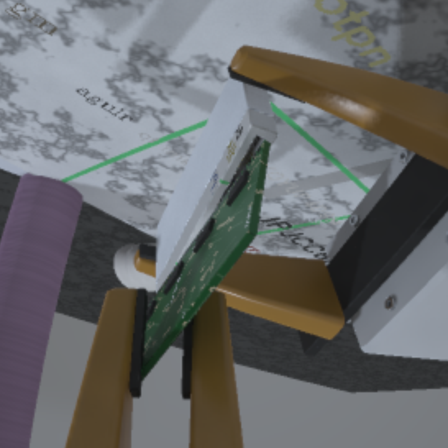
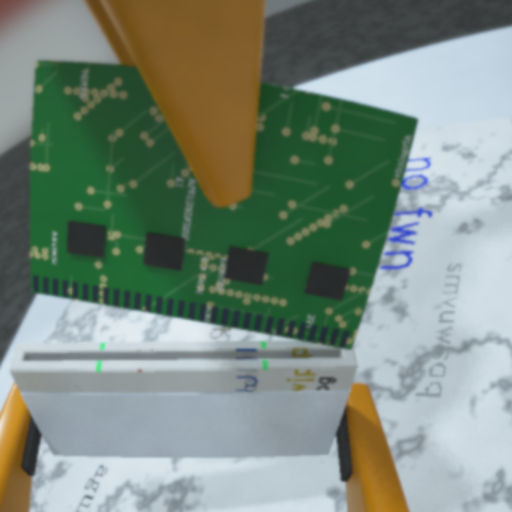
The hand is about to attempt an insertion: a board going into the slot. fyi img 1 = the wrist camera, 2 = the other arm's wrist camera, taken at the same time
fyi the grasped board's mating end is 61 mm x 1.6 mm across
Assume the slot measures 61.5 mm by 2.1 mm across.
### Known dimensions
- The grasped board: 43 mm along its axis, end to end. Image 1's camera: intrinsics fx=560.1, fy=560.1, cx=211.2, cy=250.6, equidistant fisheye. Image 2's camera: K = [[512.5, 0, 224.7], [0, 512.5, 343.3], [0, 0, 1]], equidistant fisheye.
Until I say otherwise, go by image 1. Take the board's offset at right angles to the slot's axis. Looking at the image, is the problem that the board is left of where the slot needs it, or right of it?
It's left of it.
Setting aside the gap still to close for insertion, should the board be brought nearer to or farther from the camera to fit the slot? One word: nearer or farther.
farther
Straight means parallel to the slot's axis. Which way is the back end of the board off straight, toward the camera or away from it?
Toward the camera, by 14.8°.
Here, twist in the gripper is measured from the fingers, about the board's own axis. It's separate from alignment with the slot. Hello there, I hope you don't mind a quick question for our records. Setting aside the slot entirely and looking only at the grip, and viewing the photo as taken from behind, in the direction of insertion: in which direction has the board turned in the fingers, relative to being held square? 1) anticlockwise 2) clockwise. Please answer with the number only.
2
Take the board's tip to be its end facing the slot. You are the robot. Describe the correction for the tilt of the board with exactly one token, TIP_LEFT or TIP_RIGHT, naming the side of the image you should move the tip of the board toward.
TIP_LEFT
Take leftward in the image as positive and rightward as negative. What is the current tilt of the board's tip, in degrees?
-10.6°
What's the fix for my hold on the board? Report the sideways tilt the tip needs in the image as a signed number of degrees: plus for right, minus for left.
-10.6°
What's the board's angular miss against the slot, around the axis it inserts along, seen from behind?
7.7 degrees clockwise
